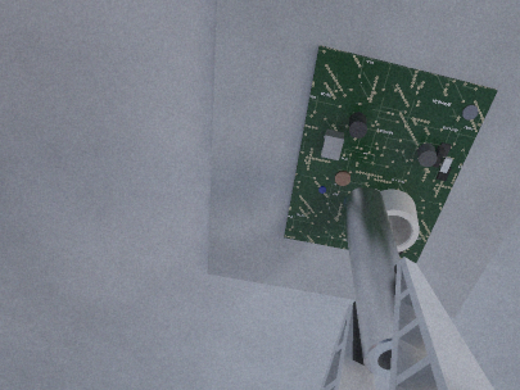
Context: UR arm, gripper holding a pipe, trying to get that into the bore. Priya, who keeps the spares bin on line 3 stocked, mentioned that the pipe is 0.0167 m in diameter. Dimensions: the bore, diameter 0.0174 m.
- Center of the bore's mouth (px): [391, 232]
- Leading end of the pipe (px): [363, 205]
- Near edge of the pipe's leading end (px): [362, 187]
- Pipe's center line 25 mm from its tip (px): [371, 241]
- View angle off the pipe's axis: 32 degrees
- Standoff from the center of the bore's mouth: 4.9 mm
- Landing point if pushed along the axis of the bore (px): [363, 198]

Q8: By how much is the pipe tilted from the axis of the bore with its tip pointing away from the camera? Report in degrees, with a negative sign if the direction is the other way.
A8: 3

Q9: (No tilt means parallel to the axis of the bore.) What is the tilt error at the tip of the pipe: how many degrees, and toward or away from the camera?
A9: 3° away from the camera

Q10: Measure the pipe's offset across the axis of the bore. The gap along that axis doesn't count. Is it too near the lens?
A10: Yes

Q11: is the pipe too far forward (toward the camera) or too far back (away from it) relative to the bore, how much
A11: too far forward, 18.8 mm

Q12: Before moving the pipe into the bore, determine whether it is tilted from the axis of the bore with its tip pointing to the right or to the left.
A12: Left

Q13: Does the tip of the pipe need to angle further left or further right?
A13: Further right
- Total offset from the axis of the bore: 21.7 mm
